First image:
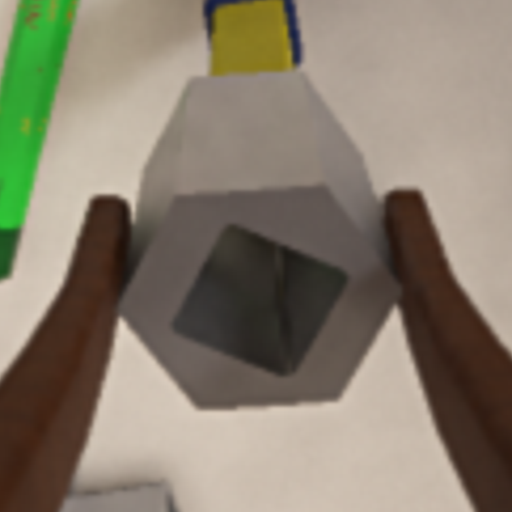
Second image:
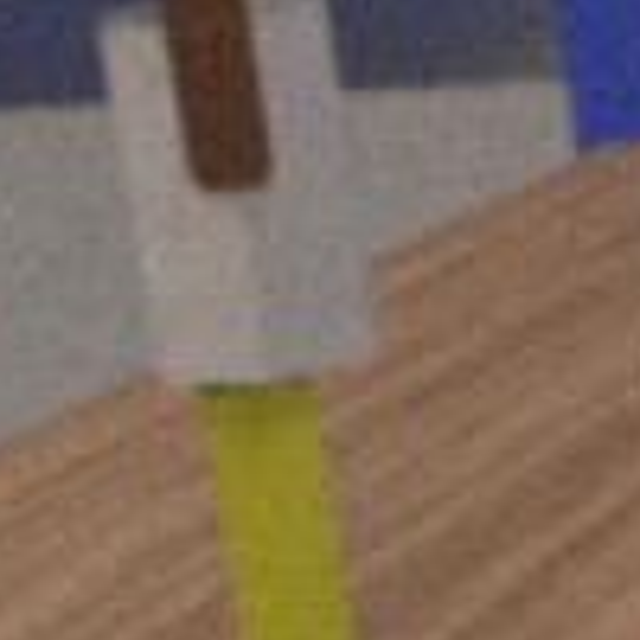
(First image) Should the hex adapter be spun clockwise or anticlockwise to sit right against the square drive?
anticlockwise

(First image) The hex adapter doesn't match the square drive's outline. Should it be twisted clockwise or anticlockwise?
anticlockwise

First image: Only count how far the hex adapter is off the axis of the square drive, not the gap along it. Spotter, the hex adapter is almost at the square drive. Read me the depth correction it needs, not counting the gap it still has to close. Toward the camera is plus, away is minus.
-2.1 mm
